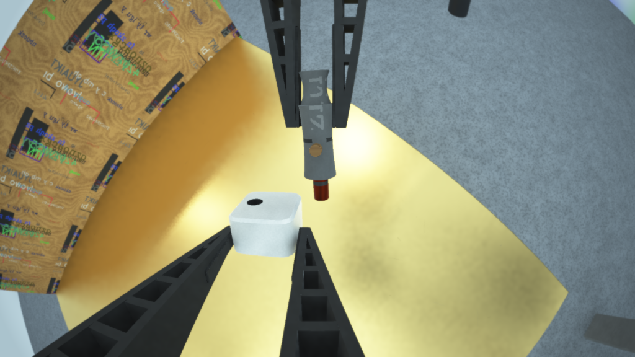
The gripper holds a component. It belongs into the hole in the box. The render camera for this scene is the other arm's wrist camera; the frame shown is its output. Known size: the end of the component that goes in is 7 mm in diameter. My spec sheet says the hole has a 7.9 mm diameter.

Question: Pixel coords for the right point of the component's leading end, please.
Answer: (329, 197)
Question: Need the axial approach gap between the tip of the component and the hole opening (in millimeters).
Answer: 6
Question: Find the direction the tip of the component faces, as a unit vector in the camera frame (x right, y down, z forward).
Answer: [0.06, 0.94, 0.34]
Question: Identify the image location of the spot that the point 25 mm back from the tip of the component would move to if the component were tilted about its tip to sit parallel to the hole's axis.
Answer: (321, 144)
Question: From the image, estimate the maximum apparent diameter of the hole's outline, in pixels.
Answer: 15
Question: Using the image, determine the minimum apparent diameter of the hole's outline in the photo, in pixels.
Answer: 6
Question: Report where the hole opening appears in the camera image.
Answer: (254, 202)
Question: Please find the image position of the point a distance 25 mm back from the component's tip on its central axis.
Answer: (318, 144)
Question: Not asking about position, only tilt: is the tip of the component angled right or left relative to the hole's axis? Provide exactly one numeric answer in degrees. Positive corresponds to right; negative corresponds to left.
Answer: 3
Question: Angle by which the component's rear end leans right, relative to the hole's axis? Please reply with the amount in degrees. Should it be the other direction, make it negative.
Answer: -3
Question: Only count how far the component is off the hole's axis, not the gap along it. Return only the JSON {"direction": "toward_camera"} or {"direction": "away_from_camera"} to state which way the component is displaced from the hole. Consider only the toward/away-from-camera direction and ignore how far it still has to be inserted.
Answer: {"direction": "toward_camera"}
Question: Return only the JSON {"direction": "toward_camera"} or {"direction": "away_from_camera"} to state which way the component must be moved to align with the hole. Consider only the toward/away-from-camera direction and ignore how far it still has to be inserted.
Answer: {"direction": "away_from_camera"}
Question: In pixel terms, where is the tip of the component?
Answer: (321, 198)
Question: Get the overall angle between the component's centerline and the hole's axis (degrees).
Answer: 3
